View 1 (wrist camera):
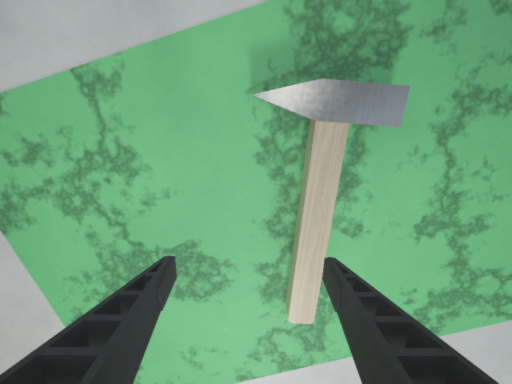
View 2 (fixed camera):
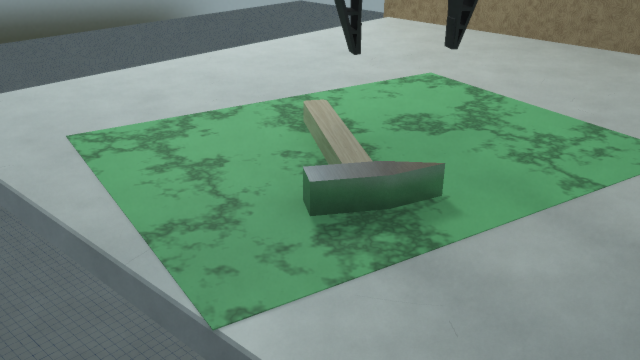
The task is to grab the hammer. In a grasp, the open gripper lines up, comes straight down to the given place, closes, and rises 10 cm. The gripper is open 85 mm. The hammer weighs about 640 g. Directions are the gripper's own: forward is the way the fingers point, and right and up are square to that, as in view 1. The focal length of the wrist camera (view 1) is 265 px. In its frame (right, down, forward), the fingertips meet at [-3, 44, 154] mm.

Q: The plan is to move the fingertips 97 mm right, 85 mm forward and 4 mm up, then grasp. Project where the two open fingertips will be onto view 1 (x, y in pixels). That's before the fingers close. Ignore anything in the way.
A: [312, 207] and [407, 208]

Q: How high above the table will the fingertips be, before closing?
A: 13 mm

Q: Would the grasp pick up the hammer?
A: No

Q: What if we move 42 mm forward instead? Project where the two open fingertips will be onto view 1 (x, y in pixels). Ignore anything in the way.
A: [191, 232] and [308, 234]

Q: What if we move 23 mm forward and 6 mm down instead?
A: [186, 254] and [313, 255]

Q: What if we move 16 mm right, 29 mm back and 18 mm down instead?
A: [196, 333] and [367, 333]

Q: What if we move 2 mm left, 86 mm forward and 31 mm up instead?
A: [199, 176] and [299, 177]
